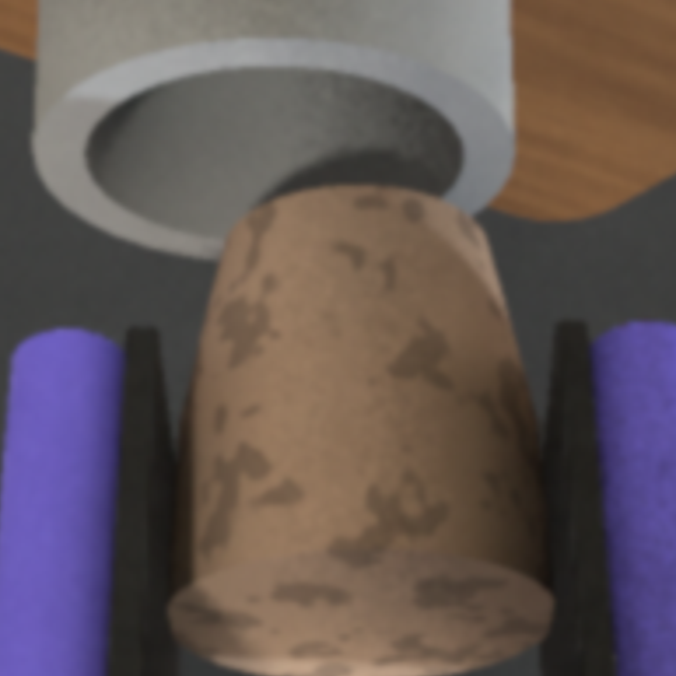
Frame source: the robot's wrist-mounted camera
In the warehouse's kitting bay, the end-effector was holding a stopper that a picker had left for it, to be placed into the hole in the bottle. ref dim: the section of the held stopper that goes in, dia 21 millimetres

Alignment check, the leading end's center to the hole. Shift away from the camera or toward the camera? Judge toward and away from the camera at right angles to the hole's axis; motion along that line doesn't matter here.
toward
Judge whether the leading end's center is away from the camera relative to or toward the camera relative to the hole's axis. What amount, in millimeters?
away, 8 mm
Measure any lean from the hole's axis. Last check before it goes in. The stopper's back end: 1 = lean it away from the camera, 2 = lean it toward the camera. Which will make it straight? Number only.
1
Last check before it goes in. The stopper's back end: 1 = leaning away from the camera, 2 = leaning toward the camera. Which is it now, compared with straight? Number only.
2
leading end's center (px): (355, 252)
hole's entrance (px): (275, 161)
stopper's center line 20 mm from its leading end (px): (360, 560)
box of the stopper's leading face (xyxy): [224, 185, 486, 312]
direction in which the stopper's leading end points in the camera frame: [-0.01, -0.92, 0.39]
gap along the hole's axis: 2 mm
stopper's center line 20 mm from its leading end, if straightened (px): (359, 566)
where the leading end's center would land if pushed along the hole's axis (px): (354, 219)
